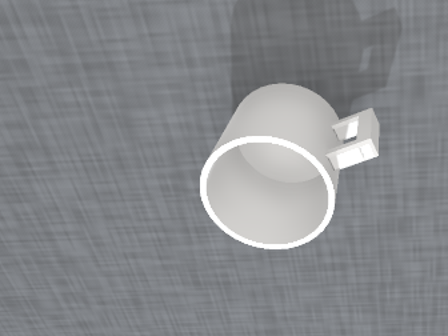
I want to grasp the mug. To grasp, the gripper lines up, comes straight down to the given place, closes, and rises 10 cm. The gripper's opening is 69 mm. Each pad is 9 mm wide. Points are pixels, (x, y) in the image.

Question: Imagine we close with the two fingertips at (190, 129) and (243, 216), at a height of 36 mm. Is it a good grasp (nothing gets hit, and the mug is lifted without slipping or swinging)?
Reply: No.
